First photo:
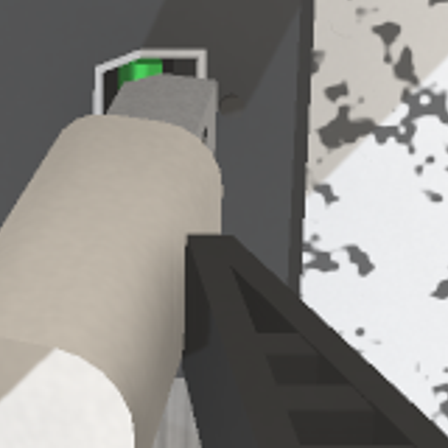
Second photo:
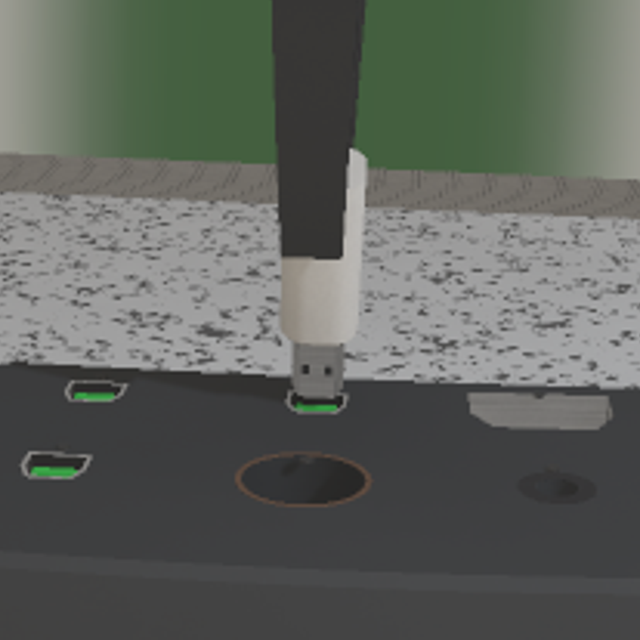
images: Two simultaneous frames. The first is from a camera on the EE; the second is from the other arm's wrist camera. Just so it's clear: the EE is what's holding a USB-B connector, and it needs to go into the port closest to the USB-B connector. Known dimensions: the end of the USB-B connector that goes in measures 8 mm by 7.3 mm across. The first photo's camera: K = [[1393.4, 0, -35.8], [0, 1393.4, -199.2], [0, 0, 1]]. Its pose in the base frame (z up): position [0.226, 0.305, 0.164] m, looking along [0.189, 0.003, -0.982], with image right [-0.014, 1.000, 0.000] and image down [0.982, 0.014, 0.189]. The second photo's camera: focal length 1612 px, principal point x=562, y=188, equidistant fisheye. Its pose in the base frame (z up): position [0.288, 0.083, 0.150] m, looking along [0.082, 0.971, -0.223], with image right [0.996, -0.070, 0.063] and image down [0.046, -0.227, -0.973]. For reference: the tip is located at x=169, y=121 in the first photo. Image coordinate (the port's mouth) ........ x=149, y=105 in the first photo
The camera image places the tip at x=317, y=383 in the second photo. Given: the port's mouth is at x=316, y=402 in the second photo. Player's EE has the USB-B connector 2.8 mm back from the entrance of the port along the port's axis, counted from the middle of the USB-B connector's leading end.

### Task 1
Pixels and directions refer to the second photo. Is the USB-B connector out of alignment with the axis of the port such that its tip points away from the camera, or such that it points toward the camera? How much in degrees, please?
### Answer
19° away

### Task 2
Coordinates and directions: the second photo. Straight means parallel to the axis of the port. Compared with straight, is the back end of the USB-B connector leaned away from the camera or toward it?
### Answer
Toward the camera

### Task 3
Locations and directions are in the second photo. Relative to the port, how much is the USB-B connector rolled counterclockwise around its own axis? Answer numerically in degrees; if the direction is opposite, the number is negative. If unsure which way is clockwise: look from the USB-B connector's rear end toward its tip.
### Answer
0

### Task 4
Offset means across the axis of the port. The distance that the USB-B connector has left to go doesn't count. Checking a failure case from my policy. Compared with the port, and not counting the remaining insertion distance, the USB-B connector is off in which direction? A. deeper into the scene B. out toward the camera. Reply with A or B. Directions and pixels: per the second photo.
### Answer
A

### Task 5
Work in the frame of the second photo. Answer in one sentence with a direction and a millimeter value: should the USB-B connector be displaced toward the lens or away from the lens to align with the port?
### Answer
It should be displaced 1.2 mm toward the lens.

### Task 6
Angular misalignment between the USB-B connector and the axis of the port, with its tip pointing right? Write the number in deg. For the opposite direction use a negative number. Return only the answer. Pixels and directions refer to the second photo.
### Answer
-1
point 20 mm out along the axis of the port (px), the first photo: x=188, y=228
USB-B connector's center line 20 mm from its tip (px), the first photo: x=109, y=248
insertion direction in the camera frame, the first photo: [0.00, -0.19, 0.98]
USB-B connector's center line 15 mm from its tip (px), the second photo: x=320, y=307
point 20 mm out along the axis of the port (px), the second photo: x=318, y=280
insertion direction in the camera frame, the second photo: [-0.06, 0.97, 0.22]
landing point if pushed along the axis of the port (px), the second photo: x=317, y=399
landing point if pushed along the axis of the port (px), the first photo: x=164, y=106

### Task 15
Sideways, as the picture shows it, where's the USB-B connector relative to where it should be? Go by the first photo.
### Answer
Too far right
